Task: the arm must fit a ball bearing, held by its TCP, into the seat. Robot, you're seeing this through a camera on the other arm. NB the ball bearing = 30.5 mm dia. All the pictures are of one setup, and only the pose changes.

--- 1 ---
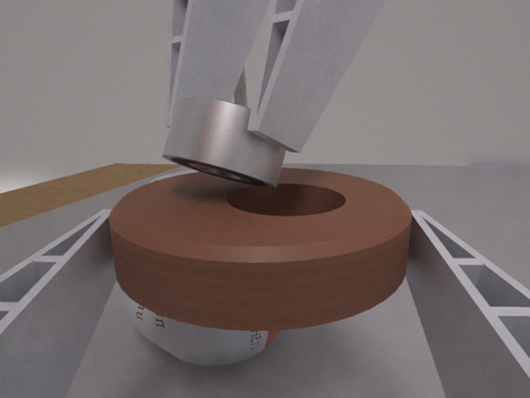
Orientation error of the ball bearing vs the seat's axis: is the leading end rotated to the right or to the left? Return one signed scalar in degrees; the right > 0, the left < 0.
-16
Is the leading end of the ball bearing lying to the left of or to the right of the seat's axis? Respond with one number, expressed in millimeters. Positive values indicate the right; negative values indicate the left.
-17.2
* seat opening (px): [285, 197]

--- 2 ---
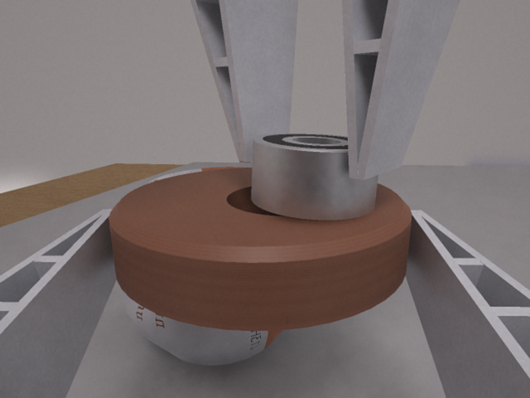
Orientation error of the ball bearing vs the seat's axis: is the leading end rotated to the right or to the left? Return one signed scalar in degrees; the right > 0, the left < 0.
-3
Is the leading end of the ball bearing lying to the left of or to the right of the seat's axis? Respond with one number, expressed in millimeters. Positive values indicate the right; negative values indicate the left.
6.7
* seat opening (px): [285, 197]

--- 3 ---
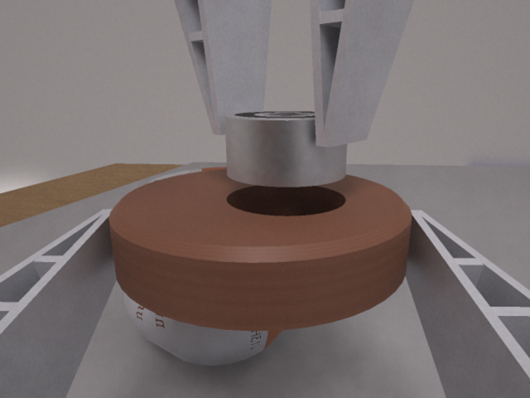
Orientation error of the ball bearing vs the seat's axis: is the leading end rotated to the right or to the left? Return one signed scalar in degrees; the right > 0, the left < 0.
0
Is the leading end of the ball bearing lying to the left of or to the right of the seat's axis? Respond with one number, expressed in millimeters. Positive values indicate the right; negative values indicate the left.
0.0
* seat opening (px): [285, 197]

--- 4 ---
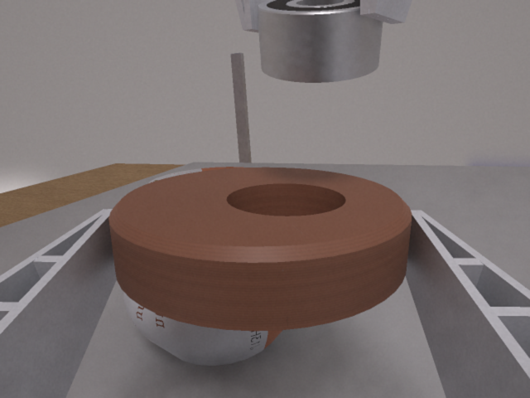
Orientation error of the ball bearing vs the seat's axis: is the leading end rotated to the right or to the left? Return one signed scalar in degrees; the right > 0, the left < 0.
2
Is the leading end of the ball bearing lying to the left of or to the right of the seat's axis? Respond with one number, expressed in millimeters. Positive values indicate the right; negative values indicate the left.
8.1
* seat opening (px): [285, 197]

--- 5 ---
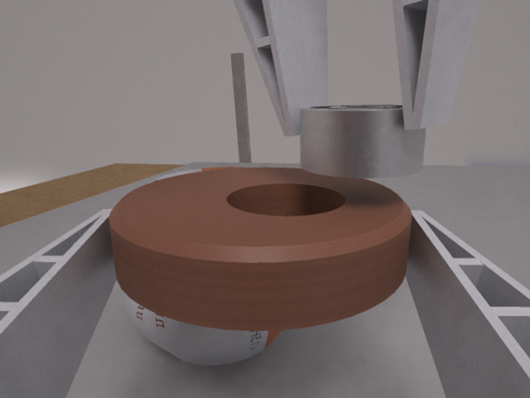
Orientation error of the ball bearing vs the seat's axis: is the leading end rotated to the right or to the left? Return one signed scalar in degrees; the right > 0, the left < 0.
1
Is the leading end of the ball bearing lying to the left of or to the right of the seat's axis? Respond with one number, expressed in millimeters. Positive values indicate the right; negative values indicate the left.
18.8
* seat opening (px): [285, 197]
